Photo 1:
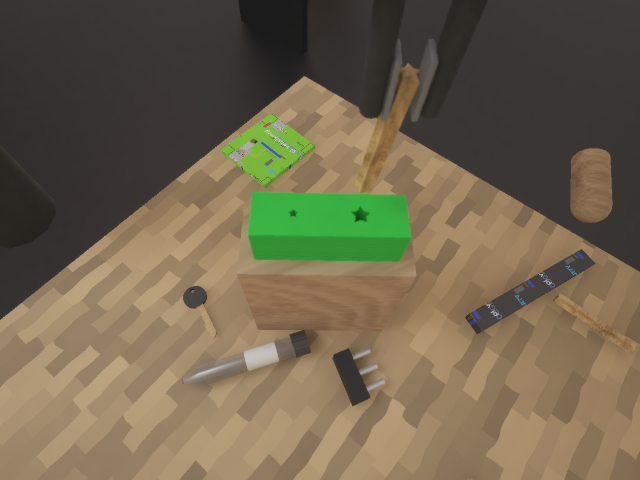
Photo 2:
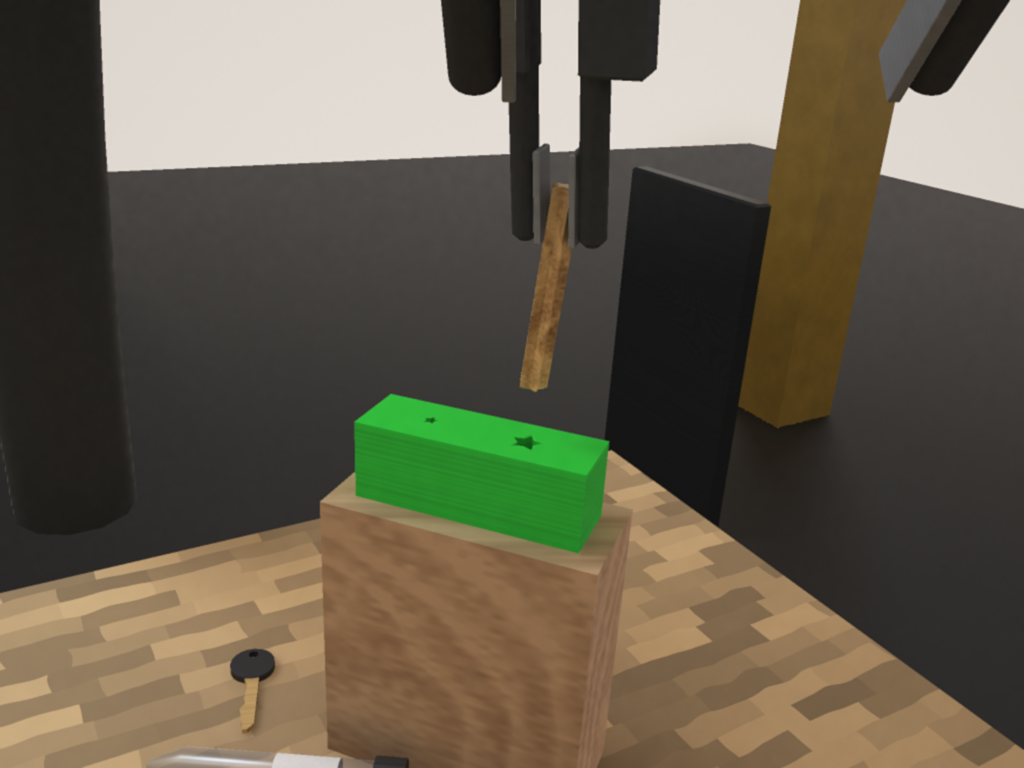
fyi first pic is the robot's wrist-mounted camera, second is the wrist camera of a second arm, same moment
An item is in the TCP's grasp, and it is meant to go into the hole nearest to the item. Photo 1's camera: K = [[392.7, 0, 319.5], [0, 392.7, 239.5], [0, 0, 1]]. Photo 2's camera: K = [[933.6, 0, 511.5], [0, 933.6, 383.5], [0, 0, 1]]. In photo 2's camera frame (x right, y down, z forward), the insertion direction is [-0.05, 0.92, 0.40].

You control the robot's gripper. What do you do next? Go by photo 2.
Swing the item's top 5° left and 2° away from the camera, pivoting on its tip. Shift the item 1 mm left and 3 mm towards the camera. Then slide it straight in.

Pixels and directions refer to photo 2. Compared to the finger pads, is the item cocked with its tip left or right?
Left
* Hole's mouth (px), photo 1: [361, 214]
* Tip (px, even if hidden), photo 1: [364, 188]
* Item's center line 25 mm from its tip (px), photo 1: [377, 153]
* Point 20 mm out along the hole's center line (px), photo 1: [366, 191]
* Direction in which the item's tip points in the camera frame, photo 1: [-0.13, 0.47, 0.87]
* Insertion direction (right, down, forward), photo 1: [-0.03, 0.47, 0.88]
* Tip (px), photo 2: [531, 386]
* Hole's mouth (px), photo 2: [526, 441]
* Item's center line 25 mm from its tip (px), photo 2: [544, 314]
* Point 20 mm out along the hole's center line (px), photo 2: [530, 385]
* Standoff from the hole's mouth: 18 mm
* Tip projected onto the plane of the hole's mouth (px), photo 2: [528, 436]
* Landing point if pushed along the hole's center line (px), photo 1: [359, 208]

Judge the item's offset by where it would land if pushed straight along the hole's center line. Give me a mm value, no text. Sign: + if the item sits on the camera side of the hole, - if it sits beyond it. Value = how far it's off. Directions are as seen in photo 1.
-3
